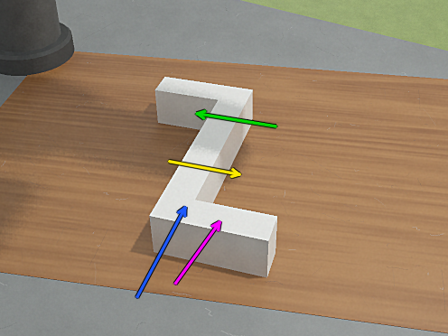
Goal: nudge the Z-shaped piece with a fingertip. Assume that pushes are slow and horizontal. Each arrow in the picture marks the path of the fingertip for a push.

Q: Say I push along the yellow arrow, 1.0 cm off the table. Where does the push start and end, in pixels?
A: From [169, 161] to [239, 174]

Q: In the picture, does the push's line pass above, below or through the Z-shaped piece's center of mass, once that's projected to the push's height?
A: Through it

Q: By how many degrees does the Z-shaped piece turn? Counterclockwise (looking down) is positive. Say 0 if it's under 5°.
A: 0
